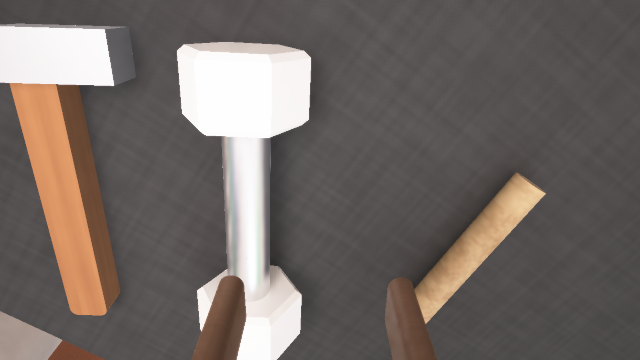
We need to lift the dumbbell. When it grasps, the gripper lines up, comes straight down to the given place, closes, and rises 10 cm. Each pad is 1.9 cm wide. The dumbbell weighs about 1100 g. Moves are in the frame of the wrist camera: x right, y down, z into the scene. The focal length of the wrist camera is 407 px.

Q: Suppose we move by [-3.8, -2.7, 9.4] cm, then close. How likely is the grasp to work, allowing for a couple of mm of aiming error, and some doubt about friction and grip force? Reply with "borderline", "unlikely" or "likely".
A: borderline
